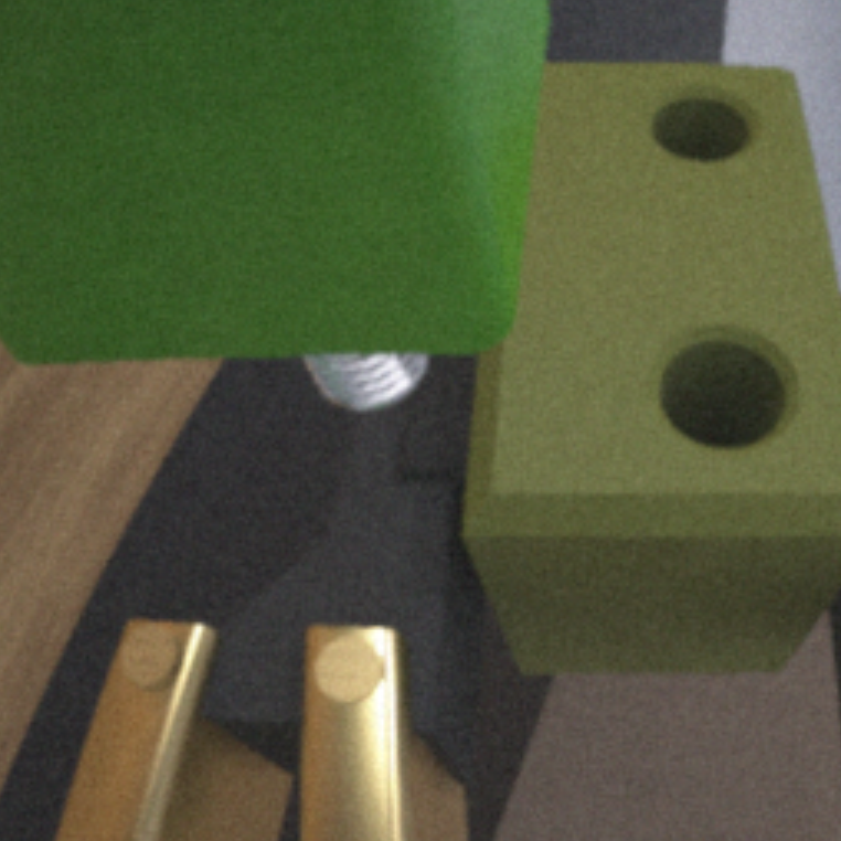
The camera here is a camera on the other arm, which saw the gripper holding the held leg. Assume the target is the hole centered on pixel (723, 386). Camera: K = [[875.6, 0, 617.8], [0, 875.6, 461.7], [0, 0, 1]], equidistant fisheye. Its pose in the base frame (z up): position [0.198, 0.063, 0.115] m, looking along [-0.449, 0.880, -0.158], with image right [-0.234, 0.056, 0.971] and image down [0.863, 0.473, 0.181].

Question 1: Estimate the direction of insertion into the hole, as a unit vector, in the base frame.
[0.00, 1.00, -0.06]
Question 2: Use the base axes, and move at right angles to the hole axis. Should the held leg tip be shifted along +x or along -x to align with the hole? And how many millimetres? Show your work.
Move right ≈ 23.6 mm, along [-0.37, 0.05, 0.93]
Move farther from the camera ≈ -3.8 mm, along [-0.93, -0.02, -0.37]
x: 23.6 × -0.37 + -3.8 × -0.93 = -5.2 mm
Answer: -x, 5.2 mm
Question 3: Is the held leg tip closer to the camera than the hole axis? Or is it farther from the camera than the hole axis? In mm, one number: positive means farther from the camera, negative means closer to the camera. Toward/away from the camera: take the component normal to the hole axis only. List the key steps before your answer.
Tip at (372, 364), hole at (723, 386)
Gap along the axis ≈ 2.4 mm
Pushed straight in, it lands at (380, 384)
Its miss has a component of 46.1 px farther from the camera
Scale that way ≈ 12.26 px/mm
Offset = 46.1 / 12.26 = 3.8 mm
Answer: 3.8
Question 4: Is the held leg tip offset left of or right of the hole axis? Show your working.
Tip at (372, 364), hole at (723, 386)
Gap along the axis ≈ 2.4 mm
Pushed straight in, it lands at (380, 384)
Its miss has a component of 344.8 px left
Scale that way ≈ 14.61 px/mm
Offset = 344.8 / 14.61 = 23.6 mm
Answer: left
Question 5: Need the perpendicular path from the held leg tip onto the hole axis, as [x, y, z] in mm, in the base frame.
[-5.3, 1.3, 23.3]
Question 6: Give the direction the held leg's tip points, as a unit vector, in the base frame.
[0.00, 1.00, -0.06]
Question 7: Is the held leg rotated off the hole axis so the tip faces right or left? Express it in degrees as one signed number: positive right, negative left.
0
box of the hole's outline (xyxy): [659, 334, 787, 442]
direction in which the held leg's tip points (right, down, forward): [0.00, 0.46, 0.89]
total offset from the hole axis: 23.9 mm
